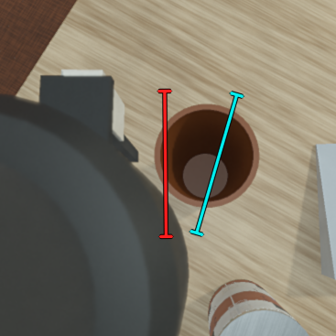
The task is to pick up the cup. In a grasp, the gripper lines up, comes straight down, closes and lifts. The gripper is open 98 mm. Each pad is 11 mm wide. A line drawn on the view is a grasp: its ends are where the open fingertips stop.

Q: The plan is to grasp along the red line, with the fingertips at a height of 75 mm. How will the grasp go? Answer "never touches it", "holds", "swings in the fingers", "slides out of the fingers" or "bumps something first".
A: slides out of the fingers
